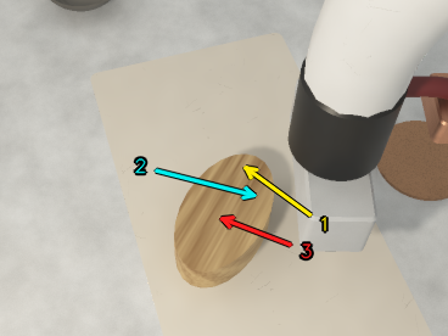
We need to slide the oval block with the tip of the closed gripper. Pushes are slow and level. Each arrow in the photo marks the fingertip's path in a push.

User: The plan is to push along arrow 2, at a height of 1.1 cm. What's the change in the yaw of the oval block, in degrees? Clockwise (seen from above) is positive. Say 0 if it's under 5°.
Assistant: 48
